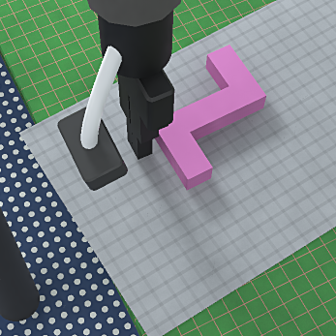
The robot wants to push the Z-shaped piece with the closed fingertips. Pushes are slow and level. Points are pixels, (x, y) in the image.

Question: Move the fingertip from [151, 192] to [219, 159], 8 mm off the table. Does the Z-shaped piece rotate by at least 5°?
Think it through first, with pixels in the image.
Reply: In the image, it goes mostly right.
The center of mass is at [209, 114].
The push's line passes below the center of mass.
Pushing right, below the center of mass, turns it counterclockwise.
Answer: Yes
